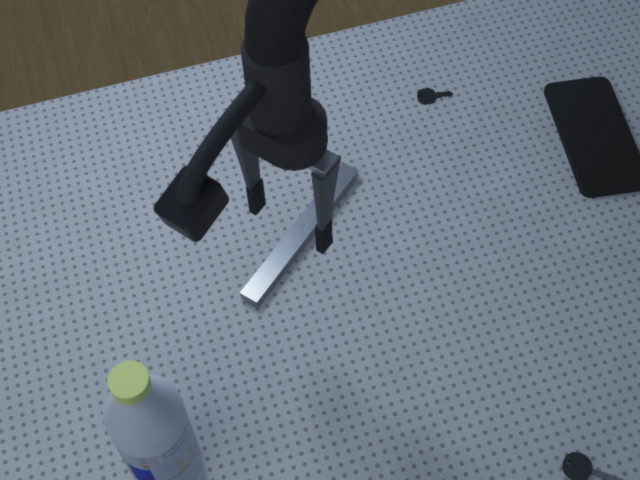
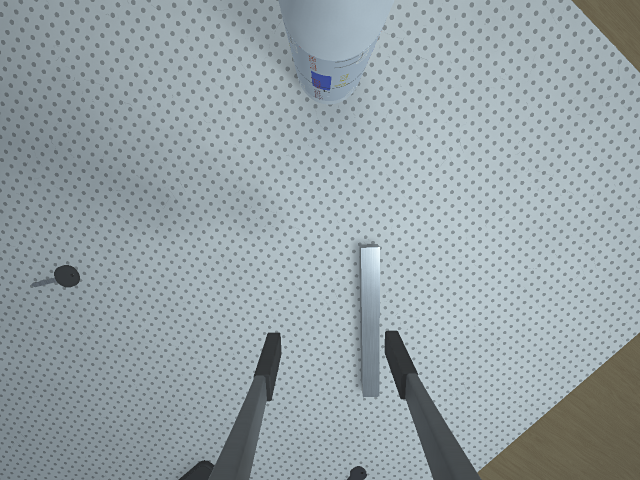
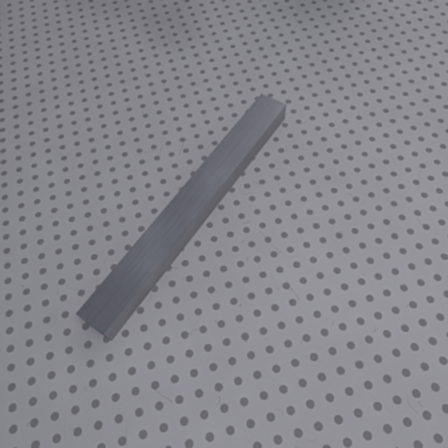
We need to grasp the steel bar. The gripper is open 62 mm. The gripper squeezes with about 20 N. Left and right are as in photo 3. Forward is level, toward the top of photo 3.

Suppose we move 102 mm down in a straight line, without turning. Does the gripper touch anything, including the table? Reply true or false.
false
